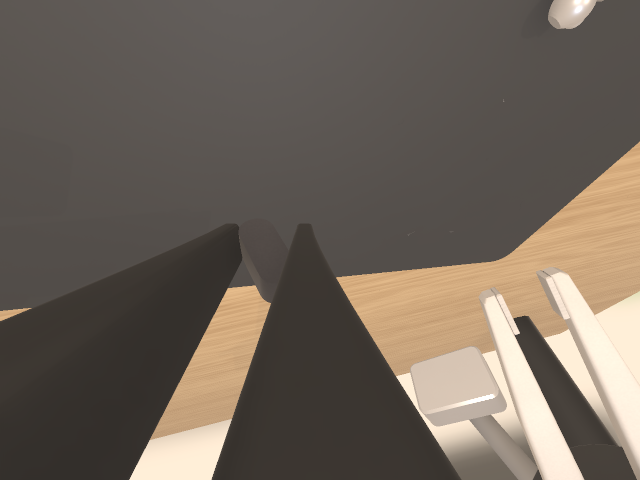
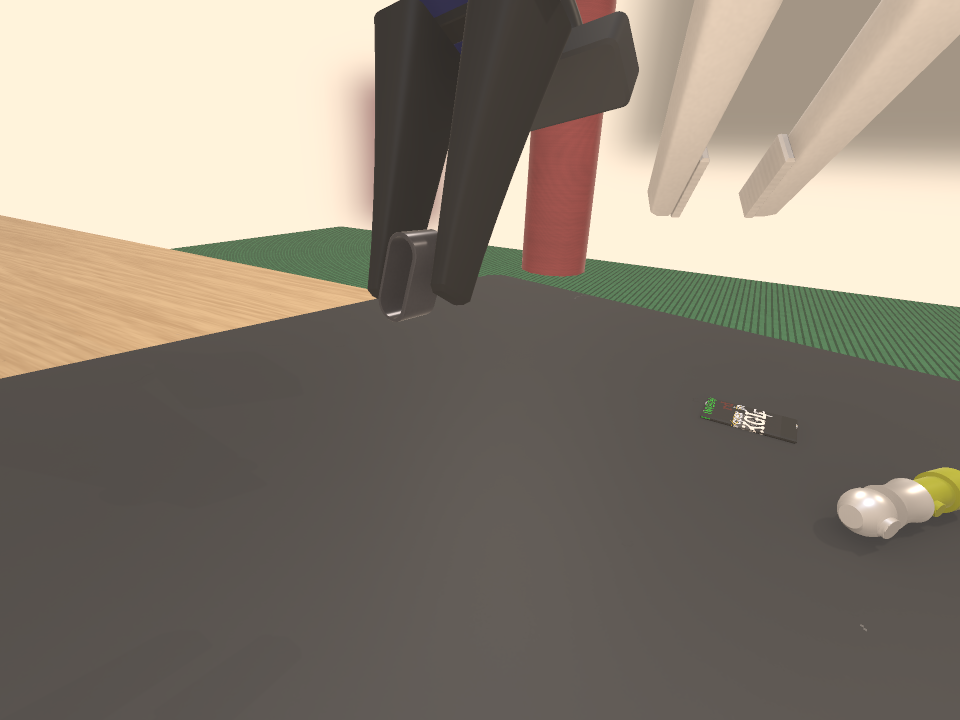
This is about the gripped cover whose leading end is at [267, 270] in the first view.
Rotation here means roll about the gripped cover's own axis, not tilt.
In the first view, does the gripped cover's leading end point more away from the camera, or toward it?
away
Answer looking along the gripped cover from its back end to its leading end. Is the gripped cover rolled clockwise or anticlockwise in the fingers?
anticlockwise
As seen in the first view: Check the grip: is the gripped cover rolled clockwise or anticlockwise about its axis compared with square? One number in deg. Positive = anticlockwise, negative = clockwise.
30
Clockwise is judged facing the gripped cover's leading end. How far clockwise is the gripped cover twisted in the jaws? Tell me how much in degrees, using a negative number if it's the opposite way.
30
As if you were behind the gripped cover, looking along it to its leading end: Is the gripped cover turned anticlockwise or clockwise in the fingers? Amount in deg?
anticlockwise, 30°
